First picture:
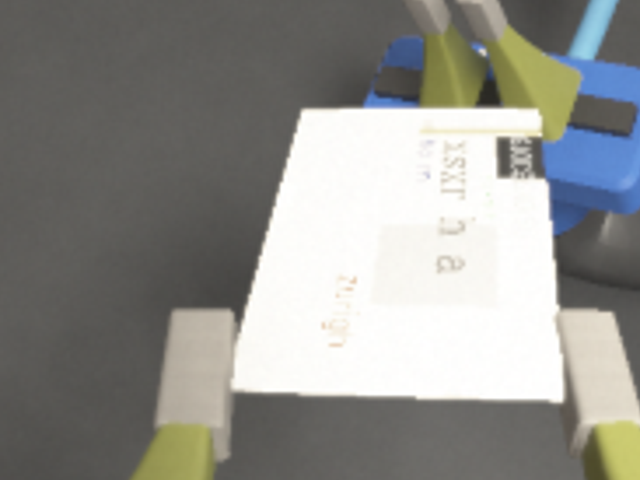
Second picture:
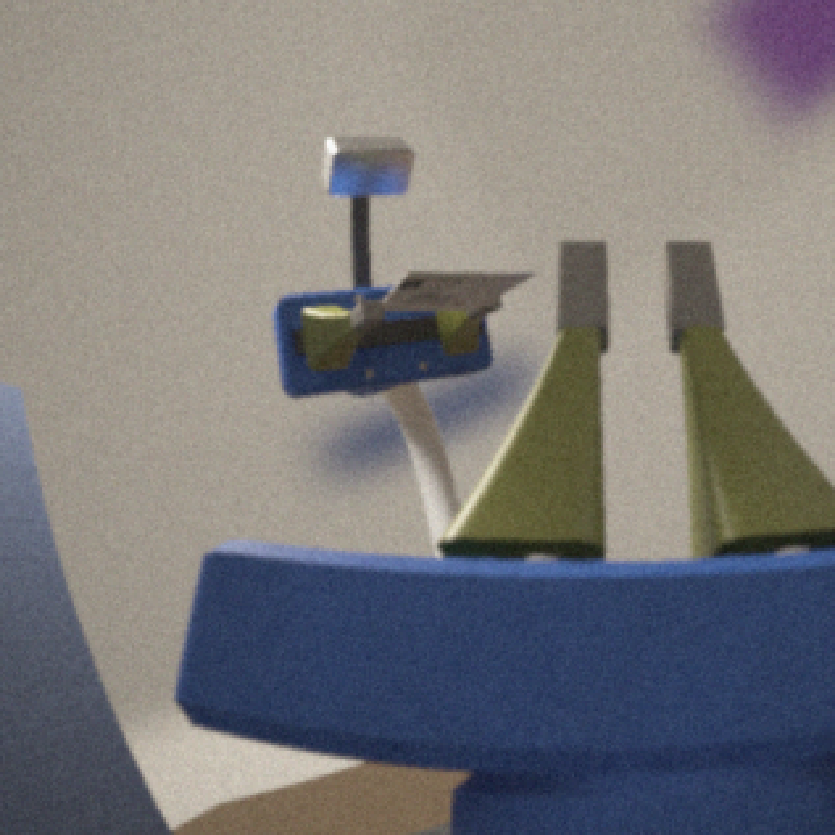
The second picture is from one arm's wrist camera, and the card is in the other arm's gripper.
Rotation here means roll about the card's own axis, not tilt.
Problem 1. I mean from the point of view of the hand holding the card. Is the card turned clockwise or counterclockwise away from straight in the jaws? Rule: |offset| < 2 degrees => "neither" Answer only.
counterclockwise
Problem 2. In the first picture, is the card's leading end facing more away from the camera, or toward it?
away
